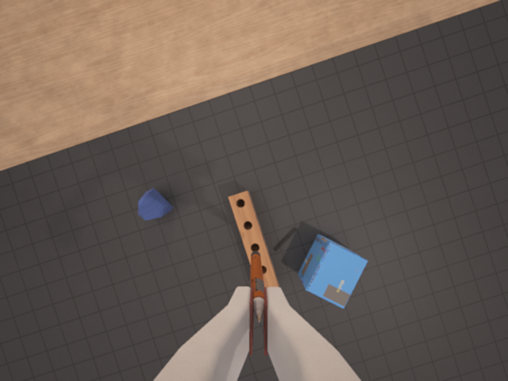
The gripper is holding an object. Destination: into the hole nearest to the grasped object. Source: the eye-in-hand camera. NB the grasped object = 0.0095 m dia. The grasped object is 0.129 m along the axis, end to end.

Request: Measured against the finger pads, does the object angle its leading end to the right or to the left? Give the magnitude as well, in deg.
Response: Left, 2°
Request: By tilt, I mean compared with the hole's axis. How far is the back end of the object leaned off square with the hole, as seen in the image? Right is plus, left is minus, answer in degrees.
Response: 2°
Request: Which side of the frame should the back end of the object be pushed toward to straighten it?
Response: Left
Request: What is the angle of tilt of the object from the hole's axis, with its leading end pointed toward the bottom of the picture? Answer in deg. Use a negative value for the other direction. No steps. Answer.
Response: -2
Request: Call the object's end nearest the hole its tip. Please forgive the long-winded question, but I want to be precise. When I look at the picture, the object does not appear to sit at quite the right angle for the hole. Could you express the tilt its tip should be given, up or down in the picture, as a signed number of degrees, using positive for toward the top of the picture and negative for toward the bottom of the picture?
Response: -2°
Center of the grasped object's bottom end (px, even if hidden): (255, 255)
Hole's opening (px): (255, 247)
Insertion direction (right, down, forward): [0.02, -0.01, 1.00]
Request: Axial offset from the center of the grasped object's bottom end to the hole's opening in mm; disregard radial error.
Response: Can't tell exactly when looking along the axis: roughly 39 to 71 mm. A side view would help.
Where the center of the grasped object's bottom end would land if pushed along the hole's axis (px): (256, 246)
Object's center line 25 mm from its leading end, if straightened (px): (255, 261)
